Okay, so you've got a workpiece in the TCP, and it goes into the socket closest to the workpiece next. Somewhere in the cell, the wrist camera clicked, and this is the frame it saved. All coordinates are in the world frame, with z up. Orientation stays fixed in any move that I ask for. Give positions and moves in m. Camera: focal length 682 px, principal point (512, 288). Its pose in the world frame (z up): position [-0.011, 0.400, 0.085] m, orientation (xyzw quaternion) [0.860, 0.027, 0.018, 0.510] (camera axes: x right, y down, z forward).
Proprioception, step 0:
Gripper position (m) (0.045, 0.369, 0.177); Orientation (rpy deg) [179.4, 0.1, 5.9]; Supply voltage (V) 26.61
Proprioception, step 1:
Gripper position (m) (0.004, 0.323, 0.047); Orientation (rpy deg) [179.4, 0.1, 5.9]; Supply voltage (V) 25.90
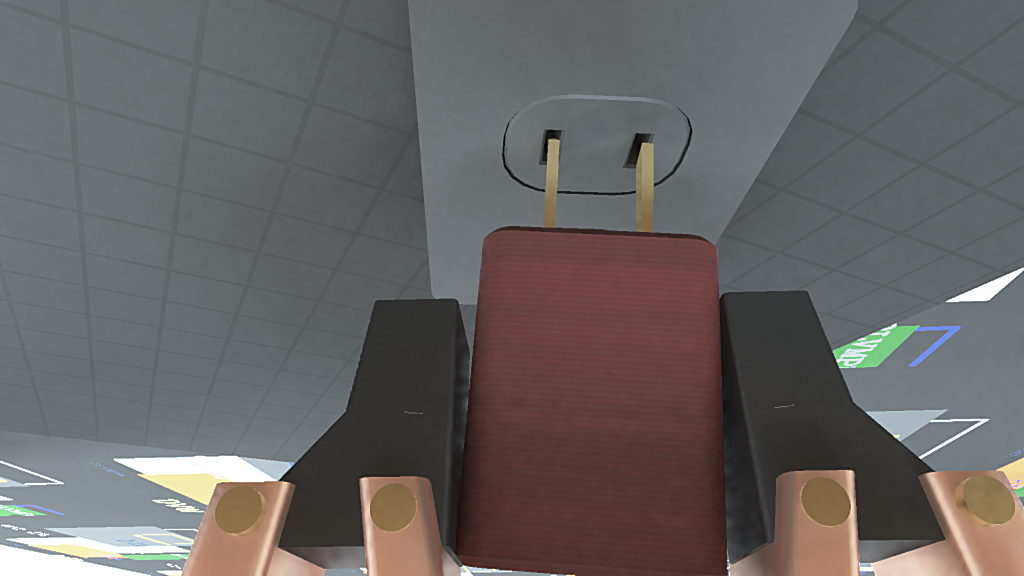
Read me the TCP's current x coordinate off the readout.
0.004 m
